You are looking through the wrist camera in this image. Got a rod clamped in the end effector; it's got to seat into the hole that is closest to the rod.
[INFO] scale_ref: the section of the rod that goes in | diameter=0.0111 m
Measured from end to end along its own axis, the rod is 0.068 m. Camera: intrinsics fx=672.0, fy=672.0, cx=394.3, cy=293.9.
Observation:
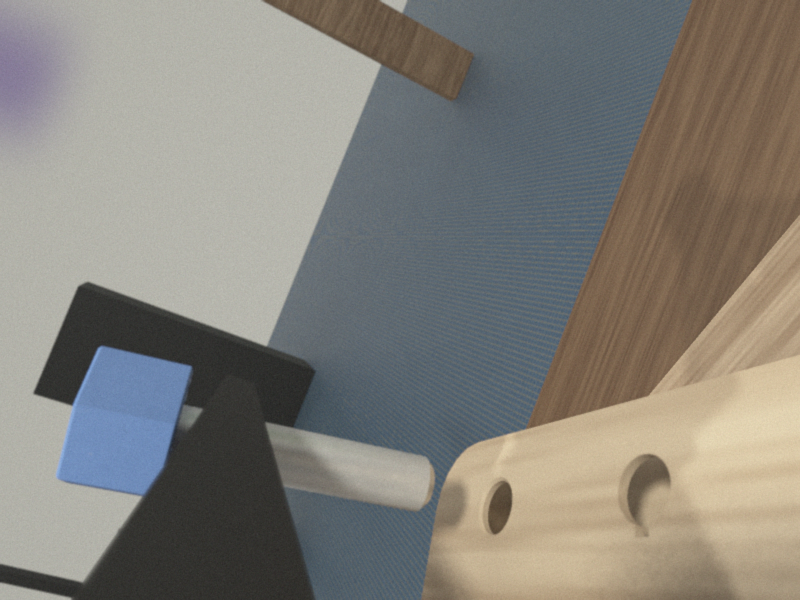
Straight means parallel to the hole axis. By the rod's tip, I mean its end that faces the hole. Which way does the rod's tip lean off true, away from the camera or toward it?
Toward
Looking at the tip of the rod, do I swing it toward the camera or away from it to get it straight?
Away
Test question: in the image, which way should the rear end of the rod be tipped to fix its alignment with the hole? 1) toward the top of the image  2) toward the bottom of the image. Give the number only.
1
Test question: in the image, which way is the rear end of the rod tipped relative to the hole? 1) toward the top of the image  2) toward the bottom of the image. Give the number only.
2
